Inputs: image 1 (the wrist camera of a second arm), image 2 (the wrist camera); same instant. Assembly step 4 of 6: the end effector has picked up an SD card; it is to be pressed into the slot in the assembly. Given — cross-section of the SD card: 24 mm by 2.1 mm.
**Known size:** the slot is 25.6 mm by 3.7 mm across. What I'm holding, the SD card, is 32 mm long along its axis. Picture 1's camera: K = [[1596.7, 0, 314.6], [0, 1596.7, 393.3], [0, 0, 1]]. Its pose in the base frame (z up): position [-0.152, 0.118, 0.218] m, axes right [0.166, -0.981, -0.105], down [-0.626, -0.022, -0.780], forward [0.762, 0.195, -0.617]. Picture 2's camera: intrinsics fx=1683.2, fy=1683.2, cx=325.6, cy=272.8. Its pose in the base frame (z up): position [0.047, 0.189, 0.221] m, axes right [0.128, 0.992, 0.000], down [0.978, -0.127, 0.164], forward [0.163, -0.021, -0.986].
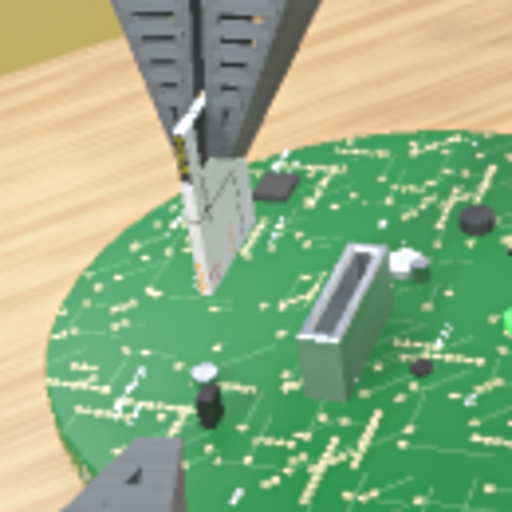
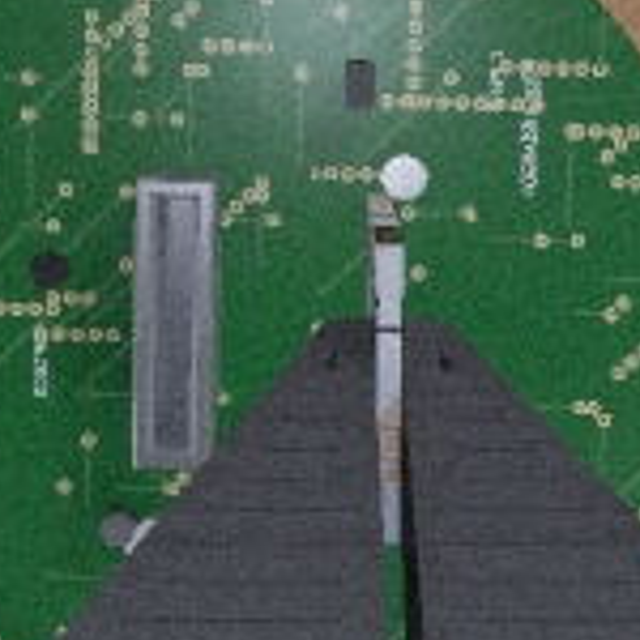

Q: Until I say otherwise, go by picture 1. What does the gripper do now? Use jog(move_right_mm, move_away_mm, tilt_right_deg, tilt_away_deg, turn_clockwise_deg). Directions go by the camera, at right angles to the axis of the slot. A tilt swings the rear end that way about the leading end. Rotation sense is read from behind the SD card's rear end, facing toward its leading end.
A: jog(19.5, -5.8, 0, 0, 2)
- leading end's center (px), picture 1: [229, 257]
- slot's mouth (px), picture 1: [343, 289]
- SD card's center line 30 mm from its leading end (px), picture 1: [204, 108]
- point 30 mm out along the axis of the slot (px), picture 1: [326, 141]
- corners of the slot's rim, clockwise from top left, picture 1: [355, 248], [374, 250], [331, 332], [311, 329]
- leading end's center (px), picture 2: [377, 318]
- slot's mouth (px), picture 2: [172, 326]
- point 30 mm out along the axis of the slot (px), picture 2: [140, 398]
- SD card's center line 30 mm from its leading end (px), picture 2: [388, 390]
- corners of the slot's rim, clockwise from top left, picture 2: [156, 199], [193, 200], [189, 451], [152, 450]
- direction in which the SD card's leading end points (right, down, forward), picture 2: [0.00, -0.16, 0.99]
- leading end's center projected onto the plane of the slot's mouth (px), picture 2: [375, 306]
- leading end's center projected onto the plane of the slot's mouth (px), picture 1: [233, 286]
